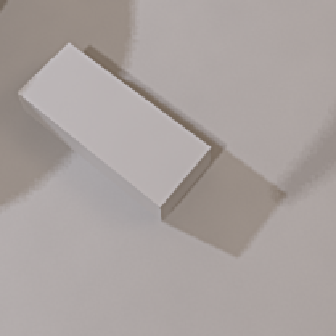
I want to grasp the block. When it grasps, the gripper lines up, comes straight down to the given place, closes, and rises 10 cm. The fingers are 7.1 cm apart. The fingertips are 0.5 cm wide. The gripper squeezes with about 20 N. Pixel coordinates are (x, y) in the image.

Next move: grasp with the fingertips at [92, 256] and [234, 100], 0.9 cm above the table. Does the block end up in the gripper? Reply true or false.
true
